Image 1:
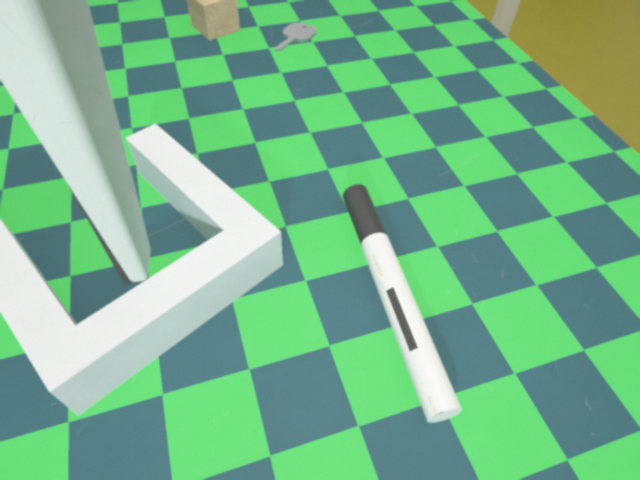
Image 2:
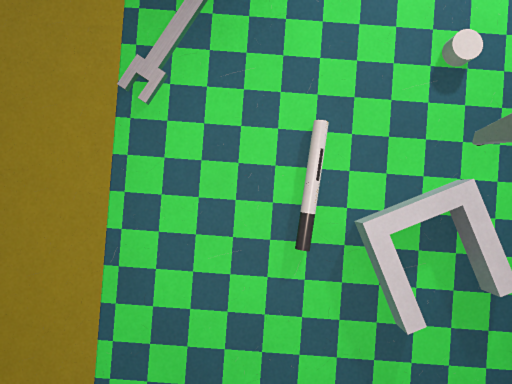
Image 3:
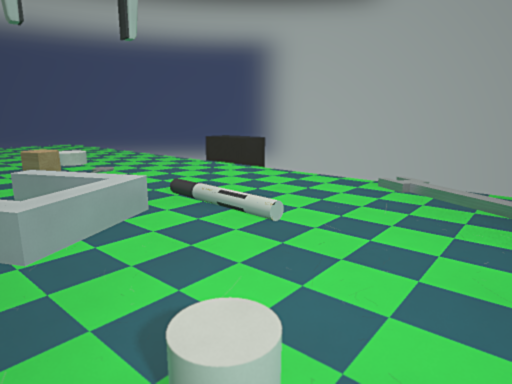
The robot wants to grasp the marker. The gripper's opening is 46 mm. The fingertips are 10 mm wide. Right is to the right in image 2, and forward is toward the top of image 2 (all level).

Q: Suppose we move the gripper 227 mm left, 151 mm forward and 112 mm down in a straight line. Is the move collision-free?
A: Yes.
